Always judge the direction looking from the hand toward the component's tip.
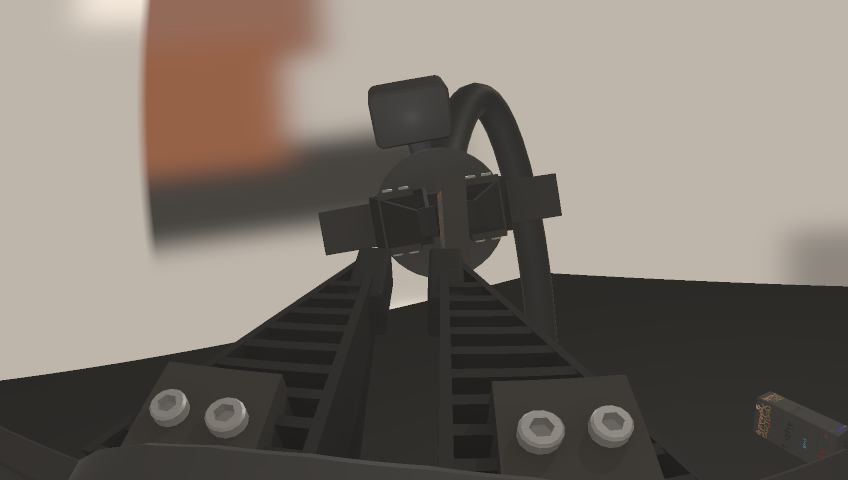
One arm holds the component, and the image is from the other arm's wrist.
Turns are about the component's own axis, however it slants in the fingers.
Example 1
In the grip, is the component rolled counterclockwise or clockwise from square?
Counterclockwise
